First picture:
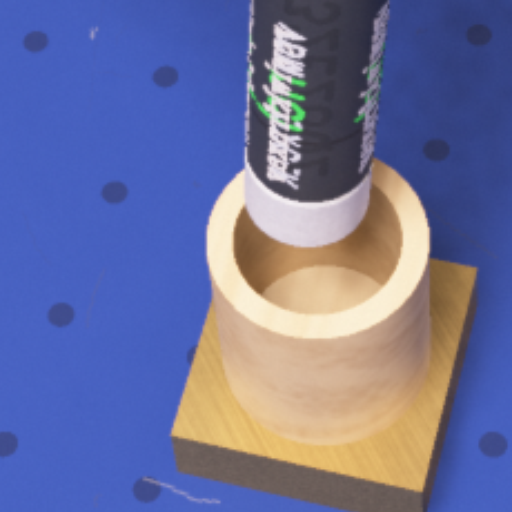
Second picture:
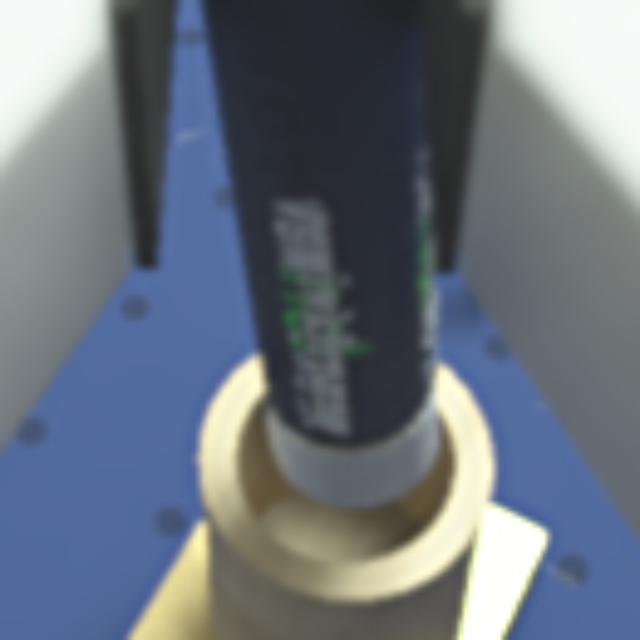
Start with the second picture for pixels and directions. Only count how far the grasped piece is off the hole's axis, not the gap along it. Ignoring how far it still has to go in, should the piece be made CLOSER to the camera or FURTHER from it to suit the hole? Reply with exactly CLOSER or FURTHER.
FURTHER

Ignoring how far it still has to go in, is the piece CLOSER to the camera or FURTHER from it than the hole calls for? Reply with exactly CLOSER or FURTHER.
CLOSER

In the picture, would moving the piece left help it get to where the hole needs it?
Yes

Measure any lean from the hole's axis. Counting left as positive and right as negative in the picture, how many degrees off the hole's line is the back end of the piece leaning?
5°

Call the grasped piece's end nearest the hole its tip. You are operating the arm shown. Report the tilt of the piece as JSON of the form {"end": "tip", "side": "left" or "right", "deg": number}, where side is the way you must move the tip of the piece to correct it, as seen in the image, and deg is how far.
{"end": "tip", "side": "left", "deg": 5}

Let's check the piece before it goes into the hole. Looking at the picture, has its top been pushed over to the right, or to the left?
Left
